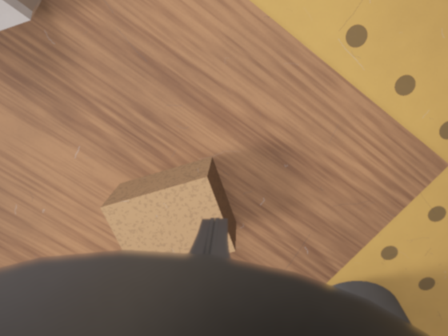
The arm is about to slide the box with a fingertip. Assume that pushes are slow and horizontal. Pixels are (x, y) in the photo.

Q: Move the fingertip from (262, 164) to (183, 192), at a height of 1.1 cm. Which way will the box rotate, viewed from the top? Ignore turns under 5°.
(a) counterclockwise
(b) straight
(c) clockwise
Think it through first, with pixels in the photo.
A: In the photo, it goes mostly left.
The center of mass is at (174, 215). Projected to the push's height, it's at (176, 210).
The push's line passes above the center of mass.
Pushing left, above the center of mass, turns it counterclockwise.
Answer: a
